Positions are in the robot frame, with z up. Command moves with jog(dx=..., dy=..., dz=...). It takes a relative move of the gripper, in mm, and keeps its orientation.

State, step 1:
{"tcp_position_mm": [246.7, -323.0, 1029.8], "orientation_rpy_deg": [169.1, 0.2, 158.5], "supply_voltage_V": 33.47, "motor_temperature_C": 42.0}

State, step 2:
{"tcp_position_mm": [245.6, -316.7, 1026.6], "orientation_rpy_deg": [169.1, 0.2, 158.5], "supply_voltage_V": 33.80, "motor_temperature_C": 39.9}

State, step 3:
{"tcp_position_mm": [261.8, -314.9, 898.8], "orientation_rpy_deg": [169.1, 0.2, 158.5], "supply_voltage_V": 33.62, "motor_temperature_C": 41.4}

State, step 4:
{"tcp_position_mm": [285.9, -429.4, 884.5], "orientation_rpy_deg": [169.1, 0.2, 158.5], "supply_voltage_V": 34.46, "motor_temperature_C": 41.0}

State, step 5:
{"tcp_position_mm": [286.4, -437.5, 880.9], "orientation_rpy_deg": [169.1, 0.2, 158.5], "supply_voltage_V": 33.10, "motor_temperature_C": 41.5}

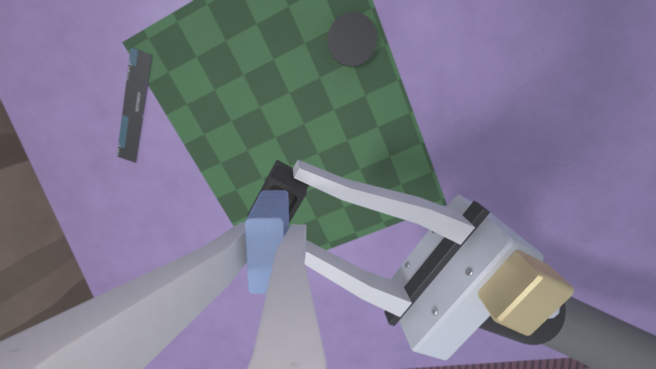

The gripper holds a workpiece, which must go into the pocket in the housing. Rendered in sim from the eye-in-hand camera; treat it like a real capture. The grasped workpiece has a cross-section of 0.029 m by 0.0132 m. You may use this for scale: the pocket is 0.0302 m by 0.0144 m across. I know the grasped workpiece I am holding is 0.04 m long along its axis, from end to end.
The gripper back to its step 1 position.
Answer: jog(dx=-39.7, dy=114.5, dz=148.9)
